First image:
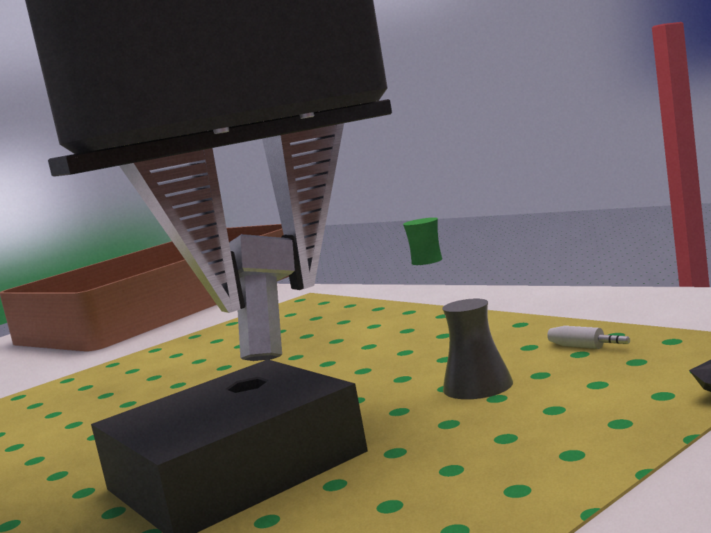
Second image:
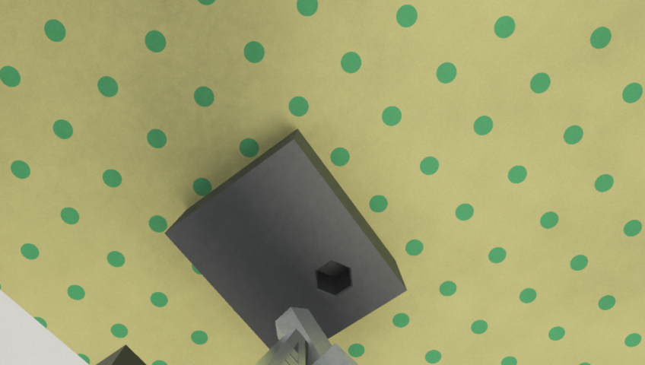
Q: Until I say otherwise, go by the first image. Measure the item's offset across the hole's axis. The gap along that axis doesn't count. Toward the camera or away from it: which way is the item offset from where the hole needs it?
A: Toward

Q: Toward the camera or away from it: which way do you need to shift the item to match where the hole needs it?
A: Away

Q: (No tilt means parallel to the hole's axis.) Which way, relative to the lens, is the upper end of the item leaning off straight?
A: Away from the lens

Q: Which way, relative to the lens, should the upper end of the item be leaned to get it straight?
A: Toward the lens

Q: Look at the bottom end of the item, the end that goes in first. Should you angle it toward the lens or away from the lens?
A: away

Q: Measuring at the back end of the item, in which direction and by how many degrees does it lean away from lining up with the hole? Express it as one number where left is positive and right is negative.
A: -8°

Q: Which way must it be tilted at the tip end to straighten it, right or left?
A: right

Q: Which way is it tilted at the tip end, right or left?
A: left

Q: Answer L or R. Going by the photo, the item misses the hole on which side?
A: R

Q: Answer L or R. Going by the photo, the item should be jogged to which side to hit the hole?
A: L

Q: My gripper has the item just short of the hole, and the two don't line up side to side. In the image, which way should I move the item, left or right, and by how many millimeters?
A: Left, 7.3 mm
